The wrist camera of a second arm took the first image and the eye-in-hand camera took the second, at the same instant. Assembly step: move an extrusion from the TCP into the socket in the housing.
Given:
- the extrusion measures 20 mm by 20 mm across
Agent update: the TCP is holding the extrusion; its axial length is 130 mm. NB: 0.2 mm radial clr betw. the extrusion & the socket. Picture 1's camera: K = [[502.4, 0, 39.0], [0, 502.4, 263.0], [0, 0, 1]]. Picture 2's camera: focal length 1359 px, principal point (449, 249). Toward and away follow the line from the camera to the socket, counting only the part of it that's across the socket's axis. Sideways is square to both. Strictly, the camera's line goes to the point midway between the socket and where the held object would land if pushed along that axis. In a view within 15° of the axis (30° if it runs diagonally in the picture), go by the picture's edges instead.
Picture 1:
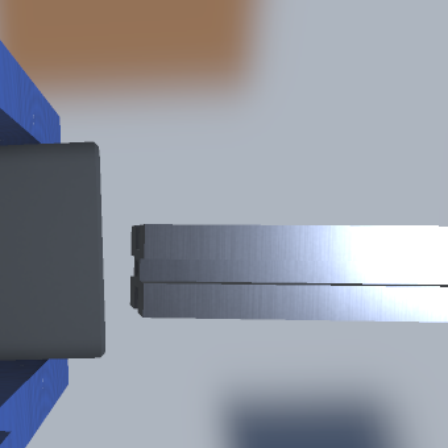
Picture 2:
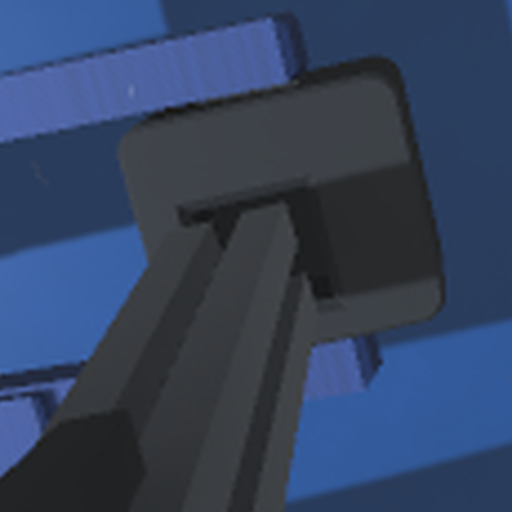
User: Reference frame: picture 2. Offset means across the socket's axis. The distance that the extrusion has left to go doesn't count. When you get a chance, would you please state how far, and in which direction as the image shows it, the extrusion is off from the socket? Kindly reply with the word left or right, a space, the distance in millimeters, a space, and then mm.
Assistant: left 2 mm

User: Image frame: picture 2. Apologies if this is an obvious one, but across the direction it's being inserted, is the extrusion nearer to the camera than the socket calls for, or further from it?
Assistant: further

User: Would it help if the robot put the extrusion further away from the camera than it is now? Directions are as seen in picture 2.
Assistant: No

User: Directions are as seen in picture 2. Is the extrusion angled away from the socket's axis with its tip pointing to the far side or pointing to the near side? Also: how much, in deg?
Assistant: 2° to the near side

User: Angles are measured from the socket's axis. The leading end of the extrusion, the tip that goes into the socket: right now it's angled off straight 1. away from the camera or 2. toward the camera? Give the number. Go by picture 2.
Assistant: 2

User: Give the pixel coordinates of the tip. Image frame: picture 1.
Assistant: (136, 268)

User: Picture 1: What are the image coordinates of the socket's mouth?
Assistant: (96, 269)

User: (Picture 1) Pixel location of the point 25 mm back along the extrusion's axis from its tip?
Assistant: (245, 269)

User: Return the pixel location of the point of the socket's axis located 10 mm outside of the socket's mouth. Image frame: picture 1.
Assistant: (139, 267)

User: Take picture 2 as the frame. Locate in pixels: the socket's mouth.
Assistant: (261, 257)

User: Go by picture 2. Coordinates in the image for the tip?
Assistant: (243, 273)

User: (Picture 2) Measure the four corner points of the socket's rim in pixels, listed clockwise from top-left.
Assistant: (189, 214), (305, 188), (333, 299), (219, 325)

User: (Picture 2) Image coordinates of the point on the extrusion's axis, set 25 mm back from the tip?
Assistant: (226, 320)

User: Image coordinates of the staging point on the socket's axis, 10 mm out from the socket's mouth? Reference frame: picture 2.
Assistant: (255, 271)

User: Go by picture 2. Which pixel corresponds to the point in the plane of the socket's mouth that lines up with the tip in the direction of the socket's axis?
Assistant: (250, 260)

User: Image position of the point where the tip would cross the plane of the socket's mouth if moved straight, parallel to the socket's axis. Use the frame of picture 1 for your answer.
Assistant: (97, 269)

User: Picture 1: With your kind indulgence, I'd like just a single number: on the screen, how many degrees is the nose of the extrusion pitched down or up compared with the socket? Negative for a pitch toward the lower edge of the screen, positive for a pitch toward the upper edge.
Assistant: +2°
